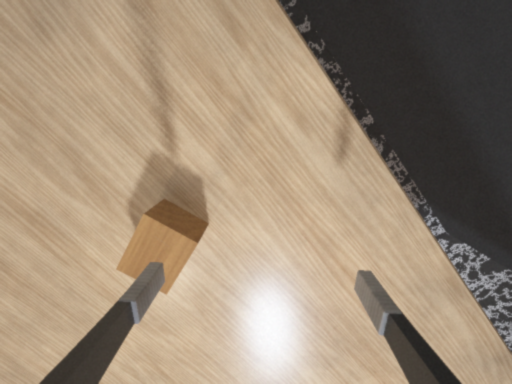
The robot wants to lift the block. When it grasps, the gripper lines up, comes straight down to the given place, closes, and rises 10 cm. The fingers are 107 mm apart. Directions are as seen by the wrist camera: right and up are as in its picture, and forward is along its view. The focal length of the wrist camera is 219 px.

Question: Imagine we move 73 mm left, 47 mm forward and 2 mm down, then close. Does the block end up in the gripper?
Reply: Yes.

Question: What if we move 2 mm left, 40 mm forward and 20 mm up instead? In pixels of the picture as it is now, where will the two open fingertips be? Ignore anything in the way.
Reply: (184, 226) and (328, 231)
